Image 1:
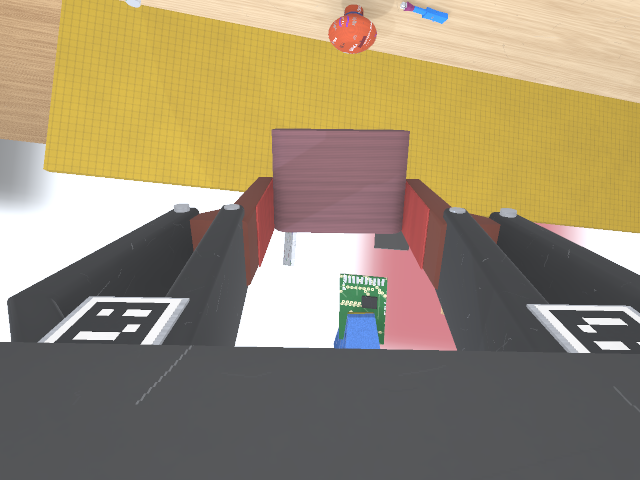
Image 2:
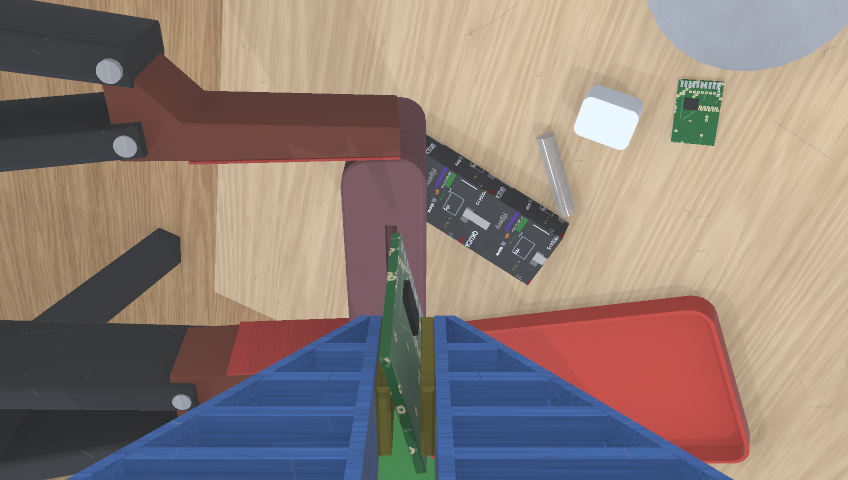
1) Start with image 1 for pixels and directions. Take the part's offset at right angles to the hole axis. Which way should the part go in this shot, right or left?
It should go left.
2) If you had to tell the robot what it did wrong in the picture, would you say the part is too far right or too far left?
I'd say it's too far right.
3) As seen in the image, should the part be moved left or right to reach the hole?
Left
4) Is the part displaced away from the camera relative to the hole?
Yes
